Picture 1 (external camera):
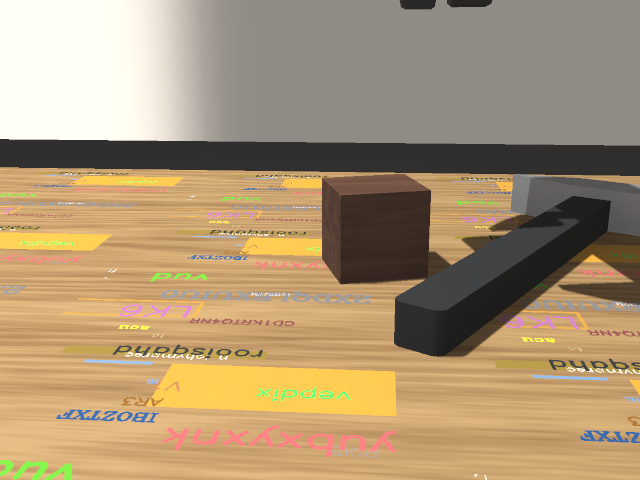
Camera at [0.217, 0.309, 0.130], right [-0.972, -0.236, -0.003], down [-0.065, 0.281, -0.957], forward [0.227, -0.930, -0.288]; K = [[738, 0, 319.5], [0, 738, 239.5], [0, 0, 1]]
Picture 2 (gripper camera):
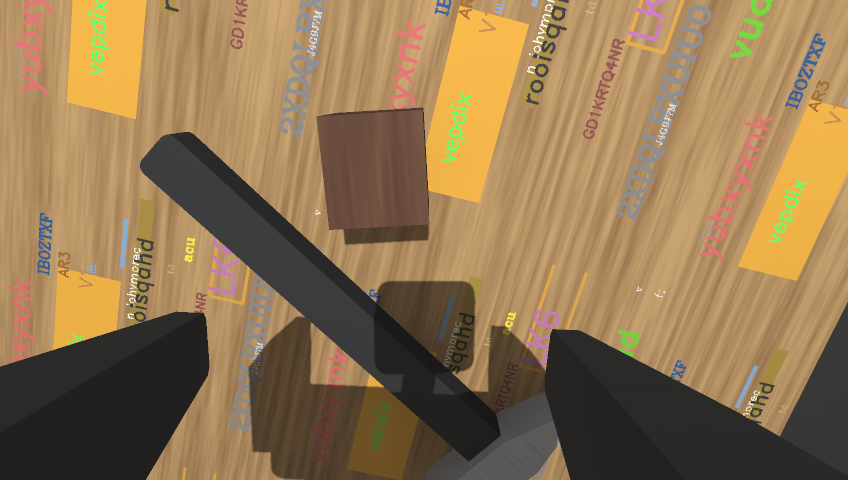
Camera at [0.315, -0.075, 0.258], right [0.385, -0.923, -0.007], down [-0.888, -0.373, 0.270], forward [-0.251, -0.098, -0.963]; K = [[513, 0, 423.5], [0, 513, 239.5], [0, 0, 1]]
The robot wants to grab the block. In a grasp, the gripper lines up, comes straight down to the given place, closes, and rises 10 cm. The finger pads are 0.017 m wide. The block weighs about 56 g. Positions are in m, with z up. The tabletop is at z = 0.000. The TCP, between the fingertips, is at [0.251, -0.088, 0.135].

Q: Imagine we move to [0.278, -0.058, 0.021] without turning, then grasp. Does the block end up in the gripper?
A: Yes.
